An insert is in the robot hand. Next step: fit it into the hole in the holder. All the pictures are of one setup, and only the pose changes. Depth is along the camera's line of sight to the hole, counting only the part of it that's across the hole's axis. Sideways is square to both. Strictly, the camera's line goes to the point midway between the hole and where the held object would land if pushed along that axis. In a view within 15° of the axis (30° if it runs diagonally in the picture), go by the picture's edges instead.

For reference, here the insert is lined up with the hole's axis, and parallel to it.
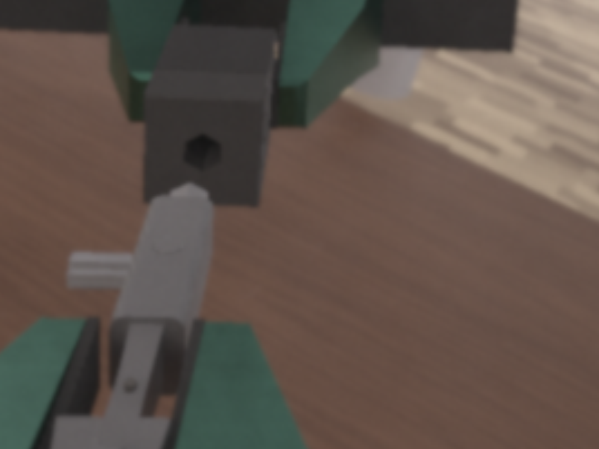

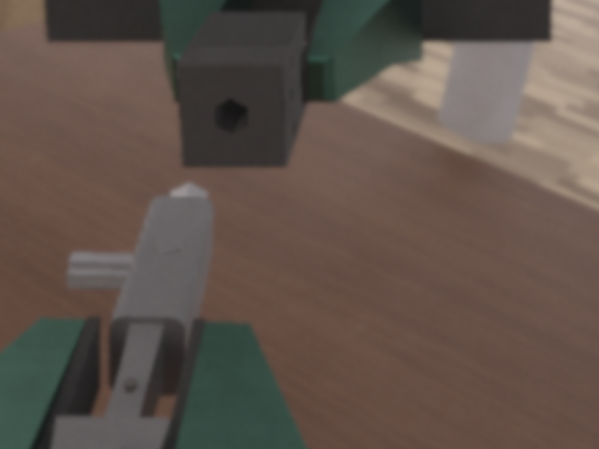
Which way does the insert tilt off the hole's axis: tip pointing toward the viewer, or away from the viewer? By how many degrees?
1° toward
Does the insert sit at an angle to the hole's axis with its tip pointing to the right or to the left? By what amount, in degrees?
6° left
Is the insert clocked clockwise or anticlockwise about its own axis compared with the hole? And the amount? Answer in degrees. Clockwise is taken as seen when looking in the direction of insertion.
5° clockwise
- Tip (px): (189, 200)
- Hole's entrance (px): (231, 116)
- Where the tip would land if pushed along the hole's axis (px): (230, 116)
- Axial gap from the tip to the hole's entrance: 25 mm

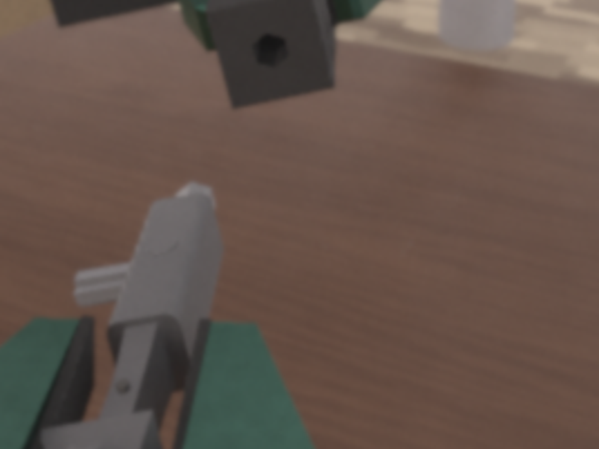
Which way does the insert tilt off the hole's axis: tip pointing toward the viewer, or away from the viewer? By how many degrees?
0°
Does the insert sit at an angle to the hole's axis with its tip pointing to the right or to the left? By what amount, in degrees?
1° right
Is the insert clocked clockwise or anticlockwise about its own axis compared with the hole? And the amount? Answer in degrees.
2° clockwise
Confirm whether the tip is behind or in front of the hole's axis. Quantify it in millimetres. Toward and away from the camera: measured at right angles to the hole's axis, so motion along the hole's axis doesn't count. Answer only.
9 mm behind
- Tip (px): (196, 199)
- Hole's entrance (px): (270, 50)
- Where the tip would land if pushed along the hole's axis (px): (222, 99)
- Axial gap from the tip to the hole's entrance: 27 mm

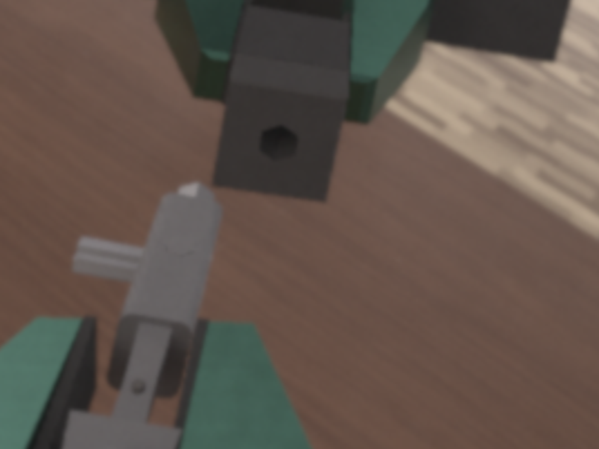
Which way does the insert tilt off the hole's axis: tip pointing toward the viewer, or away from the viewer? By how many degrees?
2° away
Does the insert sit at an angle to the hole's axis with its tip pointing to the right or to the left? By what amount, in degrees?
1° right
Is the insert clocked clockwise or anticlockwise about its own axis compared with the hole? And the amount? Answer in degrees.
3° clockwise
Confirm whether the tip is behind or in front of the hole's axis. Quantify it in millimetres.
3 mm behind
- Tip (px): (195, 199)
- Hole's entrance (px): (278, 143)
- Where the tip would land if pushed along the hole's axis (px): (207, 153)
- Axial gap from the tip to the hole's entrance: 10 mm
